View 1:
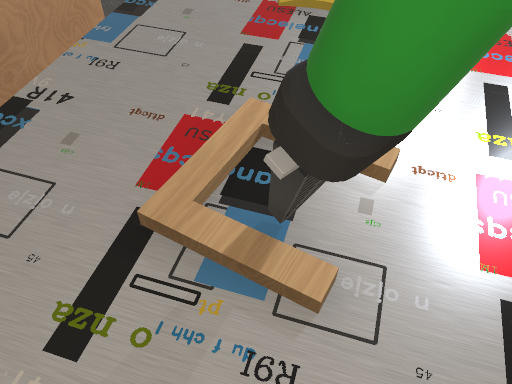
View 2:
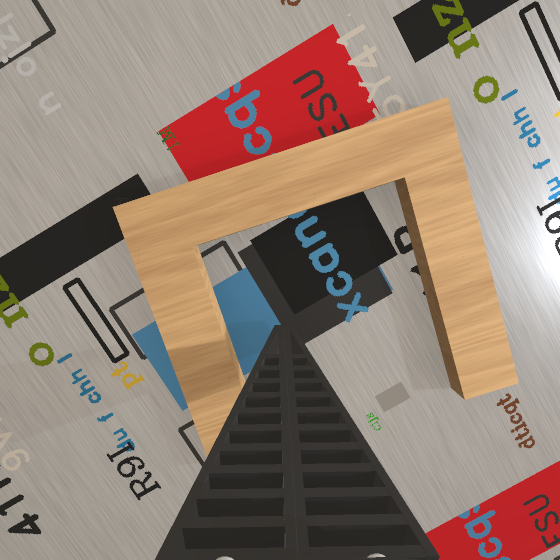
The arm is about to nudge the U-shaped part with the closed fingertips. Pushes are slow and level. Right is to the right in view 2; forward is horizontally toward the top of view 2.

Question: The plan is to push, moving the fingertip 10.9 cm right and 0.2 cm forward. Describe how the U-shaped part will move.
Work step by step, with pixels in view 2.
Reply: The push goes from [283, 336] to [493, 331].
In view 2, it goes mostly right.
The center of mass is at [313, 267].
The push's line passes below the center of mass.
Pushing right, below the center of mass, turns it counterclockwise.
Answer: It slides, and turns counterclockwise by about 10° (seen from above).

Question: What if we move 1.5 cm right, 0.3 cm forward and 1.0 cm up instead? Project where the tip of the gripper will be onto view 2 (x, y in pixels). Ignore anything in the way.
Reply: [315, 335]

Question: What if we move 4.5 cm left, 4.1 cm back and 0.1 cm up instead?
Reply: [197, 415]

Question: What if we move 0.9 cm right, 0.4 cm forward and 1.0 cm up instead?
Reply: [303, 334]
